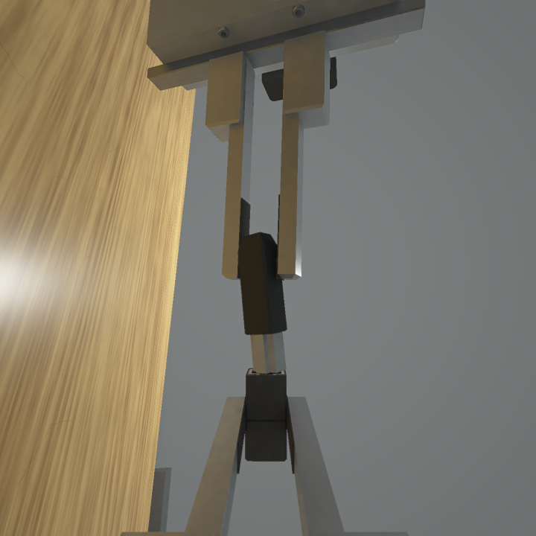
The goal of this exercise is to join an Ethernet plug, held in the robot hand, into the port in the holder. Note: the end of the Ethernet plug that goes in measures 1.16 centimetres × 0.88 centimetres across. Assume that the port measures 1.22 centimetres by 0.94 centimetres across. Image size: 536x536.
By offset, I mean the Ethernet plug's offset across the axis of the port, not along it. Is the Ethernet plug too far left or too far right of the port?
right
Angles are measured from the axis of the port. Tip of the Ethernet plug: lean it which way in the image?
Left
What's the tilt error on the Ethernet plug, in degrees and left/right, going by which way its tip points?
6° right
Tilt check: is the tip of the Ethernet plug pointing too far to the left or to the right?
right
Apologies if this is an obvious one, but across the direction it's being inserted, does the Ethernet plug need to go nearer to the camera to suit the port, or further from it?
further
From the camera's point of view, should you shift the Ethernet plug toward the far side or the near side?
The far side
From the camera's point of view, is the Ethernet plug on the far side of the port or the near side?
The near side
